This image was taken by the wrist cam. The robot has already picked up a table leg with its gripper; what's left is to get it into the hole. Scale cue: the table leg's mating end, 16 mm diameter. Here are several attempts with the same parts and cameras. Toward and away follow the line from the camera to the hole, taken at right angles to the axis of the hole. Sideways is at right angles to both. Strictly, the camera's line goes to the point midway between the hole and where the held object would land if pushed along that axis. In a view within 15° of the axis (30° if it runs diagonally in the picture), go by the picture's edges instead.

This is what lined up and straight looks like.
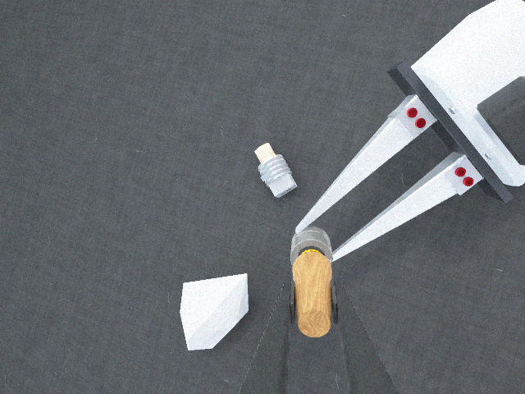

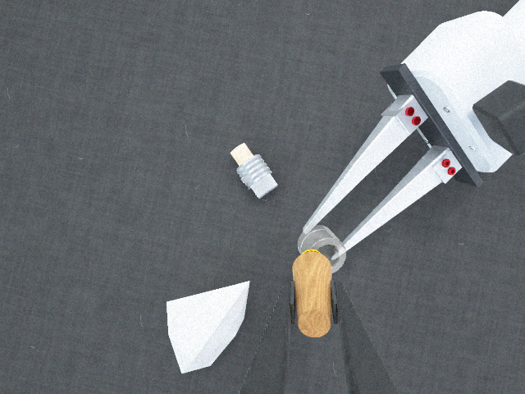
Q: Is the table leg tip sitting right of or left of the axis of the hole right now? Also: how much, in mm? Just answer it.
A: 9.1 mm left
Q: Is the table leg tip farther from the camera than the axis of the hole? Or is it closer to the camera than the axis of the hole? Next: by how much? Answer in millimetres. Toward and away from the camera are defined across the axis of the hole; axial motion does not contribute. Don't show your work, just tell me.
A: 6.5 mm closer
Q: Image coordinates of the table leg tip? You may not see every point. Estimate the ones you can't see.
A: (311, 260)

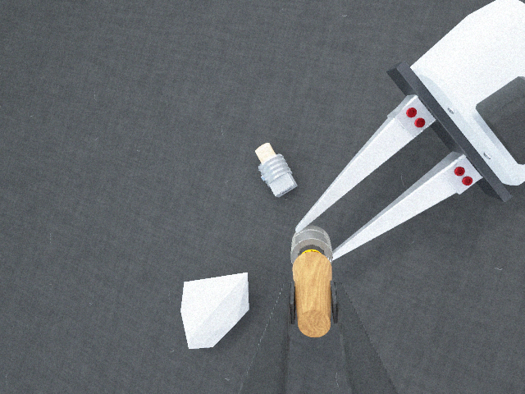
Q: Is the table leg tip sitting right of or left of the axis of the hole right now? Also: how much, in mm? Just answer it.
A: 0.0 mm
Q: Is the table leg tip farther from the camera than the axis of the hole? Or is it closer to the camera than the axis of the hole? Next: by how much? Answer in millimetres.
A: 0.0 mm
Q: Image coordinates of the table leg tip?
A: (311, 260)

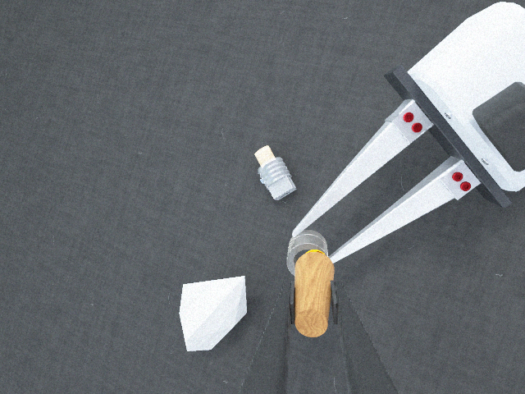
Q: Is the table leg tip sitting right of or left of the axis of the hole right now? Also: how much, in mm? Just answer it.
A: 4.8 mm right
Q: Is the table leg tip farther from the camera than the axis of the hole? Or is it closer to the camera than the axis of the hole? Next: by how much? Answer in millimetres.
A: 2.4 mm closer
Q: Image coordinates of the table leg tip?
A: (315, 260)

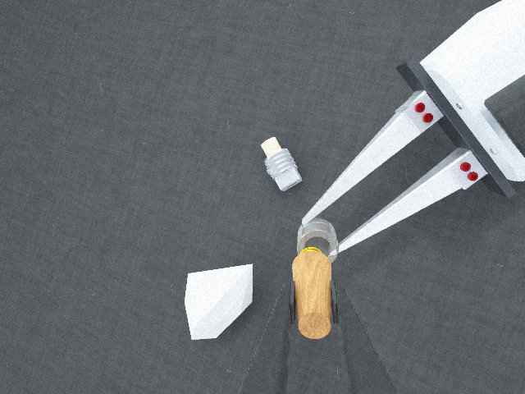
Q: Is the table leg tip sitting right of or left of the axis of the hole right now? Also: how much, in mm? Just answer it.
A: 4.5 mm left
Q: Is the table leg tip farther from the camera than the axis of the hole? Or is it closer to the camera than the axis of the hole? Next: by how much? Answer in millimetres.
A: 1.9 mm farther
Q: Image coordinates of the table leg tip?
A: (311, 257)

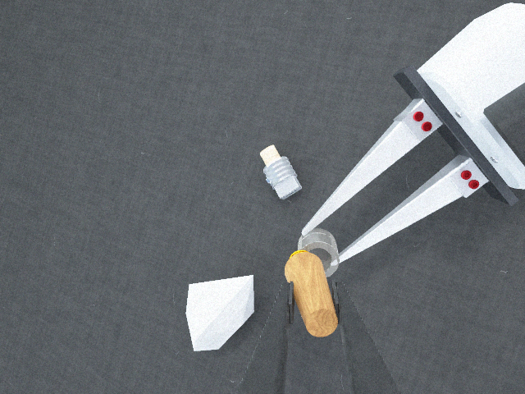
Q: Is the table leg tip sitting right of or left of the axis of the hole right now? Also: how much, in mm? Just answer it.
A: 11.2 mm left
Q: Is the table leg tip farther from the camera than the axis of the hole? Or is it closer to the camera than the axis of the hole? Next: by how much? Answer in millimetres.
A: 2.3 mm closer
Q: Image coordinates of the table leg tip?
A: (300, 260)

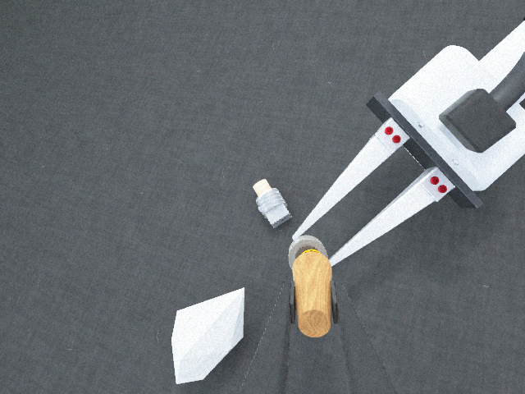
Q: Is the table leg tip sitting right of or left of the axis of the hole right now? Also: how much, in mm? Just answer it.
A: 1.4 mm right
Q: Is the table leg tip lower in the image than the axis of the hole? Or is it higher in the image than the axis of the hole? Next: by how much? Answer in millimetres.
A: 2.2 mm higher
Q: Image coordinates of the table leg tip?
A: (311, 260)

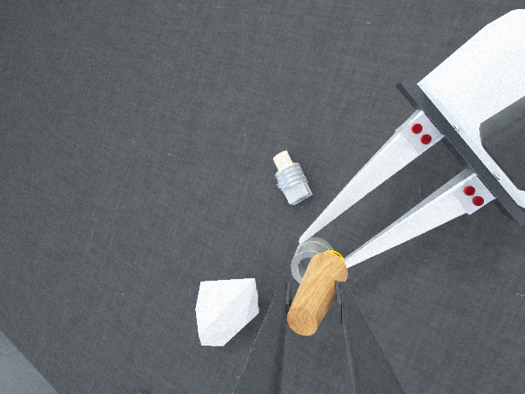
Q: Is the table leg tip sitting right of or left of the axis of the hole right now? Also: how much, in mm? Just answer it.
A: 12.1 mm right
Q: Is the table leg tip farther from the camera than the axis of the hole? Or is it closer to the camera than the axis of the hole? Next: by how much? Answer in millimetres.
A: 10.8 mm closer
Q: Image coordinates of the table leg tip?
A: (332, 261)
